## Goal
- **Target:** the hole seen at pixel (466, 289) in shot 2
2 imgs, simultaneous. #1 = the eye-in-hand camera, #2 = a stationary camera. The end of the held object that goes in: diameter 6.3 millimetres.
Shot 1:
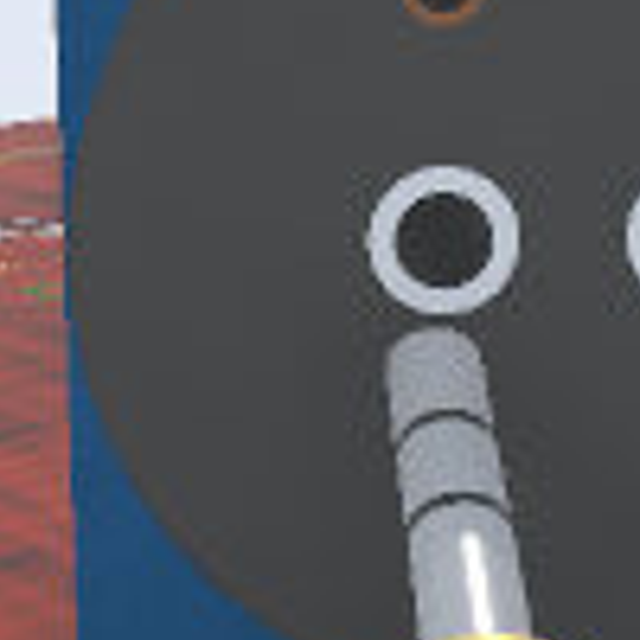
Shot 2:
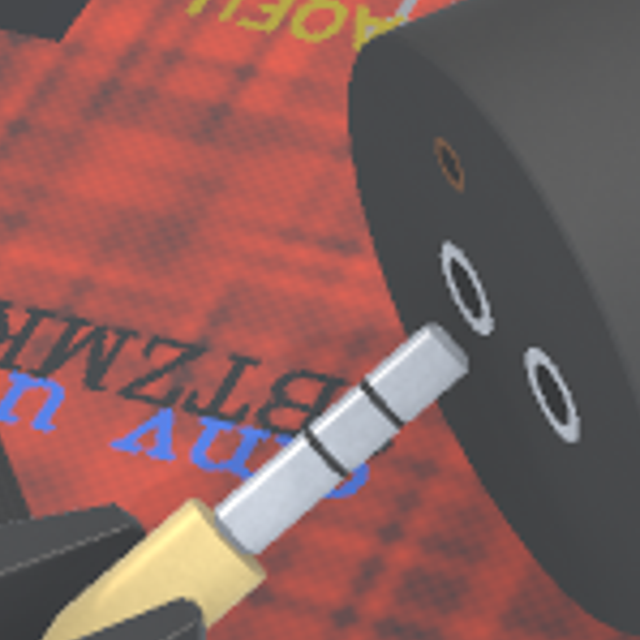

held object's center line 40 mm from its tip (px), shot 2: [153, 603]
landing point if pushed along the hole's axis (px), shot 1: [429, 349]
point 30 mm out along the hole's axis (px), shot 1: [503, 354]
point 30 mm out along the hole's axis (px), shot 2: [194, 412]
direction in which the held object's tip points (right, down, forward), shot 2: [0.74, -0.66, 0.09]
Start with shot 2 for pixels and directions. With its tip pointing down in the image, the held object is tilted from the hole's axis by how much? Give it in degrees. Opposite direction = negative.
-17
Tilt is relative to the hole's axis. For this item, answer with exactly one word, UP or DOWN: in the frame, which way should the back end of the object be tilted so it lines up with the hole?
UP
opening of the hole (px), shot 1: [443, 240]
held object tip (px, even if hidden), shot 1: [431, 355]
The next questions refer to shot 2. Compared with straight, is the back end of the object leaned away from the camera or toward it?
Away from the camera
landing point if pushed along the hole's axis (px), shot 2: [468, 334]
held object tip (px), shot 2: [453, 341]
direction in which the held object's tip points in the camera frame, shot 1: [-0.01, -0.57, 0.82]
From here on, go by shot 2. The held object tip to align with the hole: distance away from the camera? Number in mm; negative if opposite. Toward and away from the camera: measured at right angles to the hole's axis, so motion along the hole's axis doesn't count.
-6
